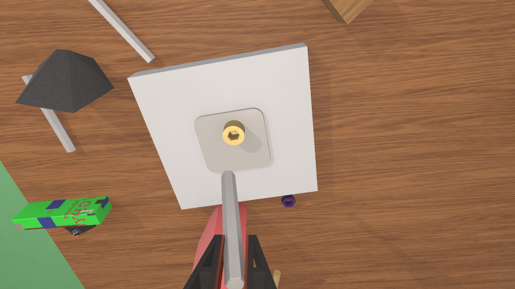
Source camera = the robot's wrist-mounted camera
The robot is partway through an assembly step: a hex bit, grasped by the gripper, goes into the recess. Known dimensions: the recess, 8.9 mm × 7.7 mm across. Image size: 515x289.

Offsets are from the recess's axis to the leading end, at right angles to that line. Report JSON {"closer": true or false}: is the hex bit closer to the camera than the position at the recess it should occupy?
{"closer": true}
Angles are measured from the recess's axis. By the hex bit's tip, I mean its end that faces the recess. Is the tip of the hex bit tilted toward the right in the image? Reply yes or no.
no
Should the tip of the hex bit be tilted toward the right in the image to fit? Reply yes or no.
yes
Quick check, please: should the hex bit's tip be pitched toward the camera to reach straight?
Yes
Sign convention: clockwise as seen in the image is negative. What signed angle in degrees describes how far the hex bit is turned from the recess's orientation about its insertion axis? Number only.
-11
